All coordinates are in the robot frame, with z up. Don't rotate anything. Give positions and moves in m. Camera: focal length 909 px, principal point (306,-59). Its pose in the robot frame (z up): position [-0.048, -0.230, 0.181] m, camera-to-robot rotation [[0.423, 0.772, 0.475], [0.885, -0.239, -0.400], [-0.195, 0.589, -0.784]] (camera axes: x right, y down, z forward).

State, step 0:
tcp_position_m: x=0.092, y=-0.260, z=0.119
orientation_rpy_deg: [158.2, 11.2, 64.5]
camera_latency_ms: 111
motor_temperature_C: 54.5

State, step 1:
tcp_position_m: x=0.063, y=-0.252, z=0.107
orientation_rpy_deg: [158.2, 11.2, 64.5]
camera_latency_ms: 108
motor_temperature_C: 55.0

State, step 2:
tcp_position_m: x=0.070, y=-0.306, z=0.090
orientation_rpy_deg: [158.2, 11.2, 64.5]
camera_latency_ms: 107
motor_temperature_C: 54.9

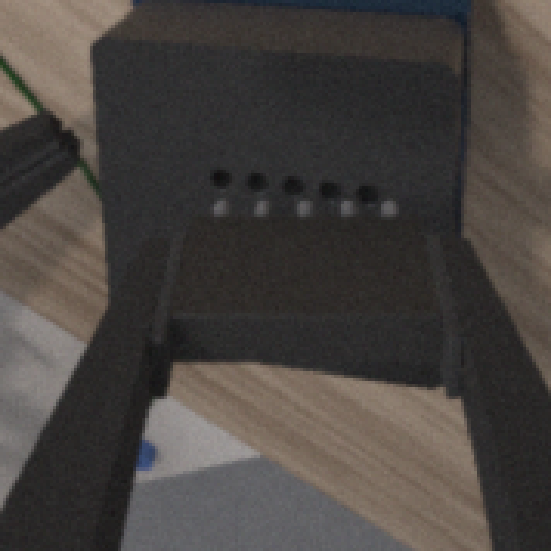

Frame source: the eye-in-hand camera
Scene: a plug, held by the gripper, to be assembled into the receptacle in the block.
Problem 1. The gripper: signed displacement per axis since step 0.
x=-0.022, y=-0.046, z=-0.029
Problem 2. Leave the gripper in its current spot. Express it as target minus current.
x=0.000, y=0.000, z=0.000
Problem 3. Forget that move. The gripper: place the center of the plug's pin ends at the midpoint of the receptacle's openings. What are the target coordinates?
x=0.079, y=-0.317, z=0.076
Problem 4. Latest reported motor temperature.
54.9 C
